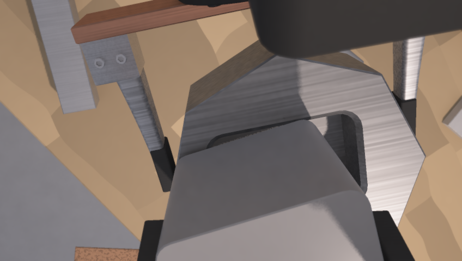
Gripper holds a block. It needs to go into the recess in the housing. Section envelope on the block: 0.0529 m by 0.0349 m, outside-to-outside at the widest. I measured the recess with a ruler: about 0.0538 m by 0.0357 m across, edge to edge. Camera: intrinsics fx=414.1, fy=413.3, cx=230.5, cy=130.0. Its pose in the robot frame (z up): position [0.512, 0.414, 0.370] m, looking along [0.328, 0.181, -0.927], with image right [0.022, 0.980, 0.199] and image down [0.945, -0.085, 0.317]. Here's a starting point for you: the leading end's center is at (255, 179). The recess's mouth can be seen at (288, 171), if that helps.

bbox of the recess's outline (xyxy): [207, 112, 363, 225]
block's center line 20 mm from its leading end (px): (261, 207)
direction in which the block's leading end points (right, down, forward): [-0.04, -0.33, 0.94]
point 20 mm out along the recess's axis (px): (299, 198)
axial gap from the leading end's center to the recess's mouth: 2.2 mm
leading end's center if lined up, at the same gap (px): (289, 174)
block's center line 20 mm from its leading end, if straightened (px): (261, 208)
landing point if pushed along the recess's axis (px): (255, 177)
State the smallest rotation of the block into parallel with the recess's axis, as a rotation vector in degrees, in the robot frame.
[0, 1, 0]
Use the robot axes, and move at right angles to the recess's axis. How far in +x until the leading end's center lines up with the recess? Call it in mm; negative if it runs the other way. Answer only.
-1.8
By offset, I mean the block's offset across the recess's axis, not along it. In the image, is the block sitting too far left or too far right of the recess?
Left
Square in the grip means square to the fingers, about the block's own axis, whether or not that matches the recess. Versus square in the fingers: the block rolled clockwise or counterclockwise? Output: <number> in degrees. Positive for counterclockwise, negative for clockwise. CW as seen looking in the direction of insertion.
16
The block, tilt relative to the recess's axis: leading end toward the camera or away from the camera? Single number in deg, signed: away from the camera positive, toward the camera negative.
1
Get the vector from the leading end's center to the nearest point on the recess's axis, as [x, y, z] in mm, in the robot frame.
[-1.8, 12.4, 2.0]
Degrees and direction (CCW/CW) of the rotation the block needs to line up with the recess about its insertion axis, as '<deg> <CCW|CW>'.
7 CW
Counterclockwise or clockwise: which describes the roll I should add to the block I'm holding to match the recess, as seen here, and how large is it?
Clockwise, 7°.
